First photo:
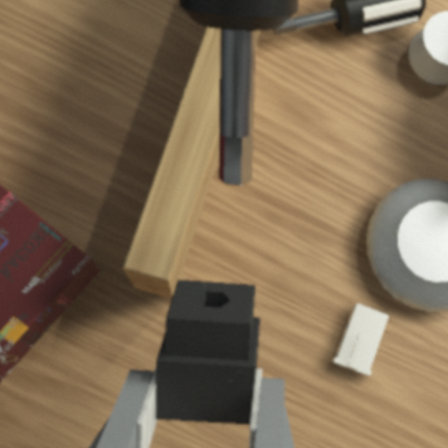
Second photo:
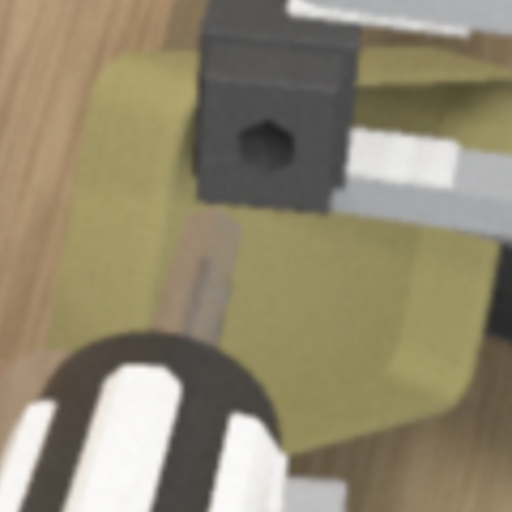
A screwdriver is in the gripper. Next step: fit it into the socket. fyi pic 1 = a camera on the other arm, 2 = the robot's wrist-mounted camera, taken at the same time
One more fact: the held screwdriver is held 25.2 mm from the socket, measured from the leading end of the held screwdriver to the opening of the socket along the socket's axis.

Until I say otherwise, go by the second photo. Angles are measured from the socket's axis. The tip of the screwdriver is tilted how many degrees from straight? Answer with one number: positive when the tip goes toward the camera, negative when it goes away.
+2°
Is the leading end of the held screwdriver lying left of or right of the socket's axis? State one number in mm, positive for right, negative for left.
-3.8
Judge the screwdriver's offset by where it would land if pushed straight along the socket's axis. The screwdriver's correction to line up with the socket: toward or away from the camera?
Away
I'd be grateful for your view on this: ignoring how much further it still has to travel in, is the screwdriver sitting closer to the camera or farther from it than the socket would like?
closer
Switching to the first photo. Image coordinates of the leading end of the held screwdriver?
(235, 181)
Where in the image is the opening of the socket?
(212, 299)
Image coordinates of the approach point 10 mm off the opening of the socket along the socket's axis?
(214, 256)
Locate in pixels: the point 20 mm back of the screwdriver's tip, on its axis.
(237, 81)
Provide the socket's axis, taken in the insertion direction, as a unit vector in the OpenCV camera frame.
[-0.10, 0.92, 0.38]
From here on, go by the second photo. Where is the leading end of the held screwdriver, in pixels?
(212, 231)
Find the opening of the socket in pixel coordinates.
(266, 147)
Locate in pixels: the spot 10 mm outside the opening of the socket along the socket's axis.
(258, 189)
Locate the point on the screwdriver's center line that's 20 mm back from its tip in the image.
(182, 343)
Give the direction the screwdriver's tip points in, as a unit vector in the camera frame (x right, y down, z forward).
[0.05, -0.43, 0.90]
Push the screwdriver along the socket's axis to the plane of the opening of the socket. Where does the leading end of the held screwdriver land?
(238, 121)
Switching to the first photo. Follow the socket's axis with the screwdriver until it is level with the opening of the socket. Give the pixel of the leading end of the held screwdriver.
(229, 292)
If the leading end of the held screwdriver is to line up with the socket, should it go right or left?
left
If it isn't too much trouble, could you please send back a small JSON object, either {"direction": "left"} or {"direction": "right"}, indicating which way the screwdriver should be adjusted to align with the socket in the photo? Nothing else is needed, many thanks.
{"direction": "left"}
